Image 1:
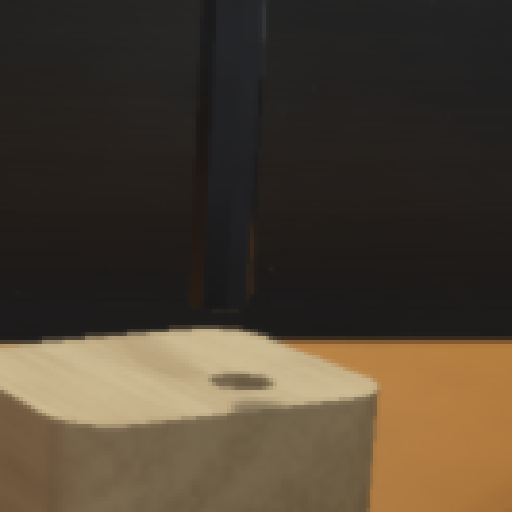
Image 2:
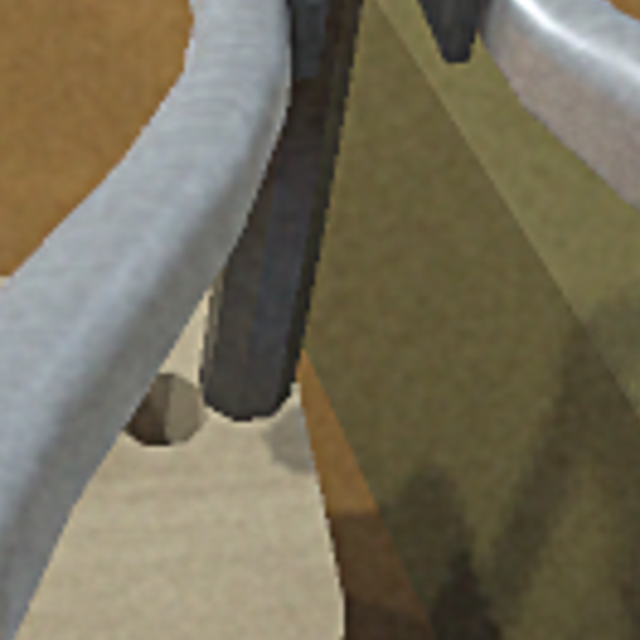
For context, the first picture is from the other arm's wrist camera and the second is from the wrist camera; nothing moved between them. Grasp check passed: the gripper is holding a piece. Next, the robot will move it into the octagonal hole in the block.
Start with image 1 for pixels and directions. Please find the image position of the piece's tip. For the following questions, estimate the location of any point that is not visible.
(219, 305)
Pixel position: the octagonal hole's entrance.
(242, 381)
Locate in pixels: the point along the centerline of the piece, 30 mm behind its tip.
(231, 72)
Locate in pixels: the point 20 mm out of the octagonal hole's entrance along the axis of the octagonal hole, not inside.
(250, 238)
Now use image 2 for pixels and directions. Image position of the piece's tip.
(245, 387)
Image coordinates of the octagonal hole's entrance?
(160, 407)
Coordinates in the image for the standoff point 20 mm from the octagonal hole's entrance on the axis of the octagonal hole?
(178, 269)
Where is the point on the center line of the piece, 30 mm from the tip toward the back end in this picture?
(284, 141)
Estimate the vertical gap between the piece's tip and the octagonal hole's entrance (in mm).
12.4 mm
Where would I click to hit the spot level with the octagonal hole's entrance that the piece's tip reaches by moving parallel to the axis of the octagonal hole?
(229, 468)
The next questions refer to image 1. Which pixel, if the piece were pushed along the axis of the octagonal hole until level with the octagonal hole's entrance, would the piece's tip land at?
(215, 396)
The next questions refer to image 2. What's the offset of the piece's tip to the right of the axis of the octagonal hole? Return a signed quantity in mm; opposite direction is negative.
7.2
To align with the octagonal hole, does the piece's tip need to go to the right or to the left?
left
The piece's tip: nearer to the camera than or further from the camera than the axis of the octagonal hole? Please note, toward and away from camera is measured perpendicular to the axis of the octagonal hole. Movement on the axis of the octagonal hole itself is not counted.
nearer
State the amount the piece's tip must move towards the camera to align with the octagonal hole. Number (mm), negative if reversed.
-6.1
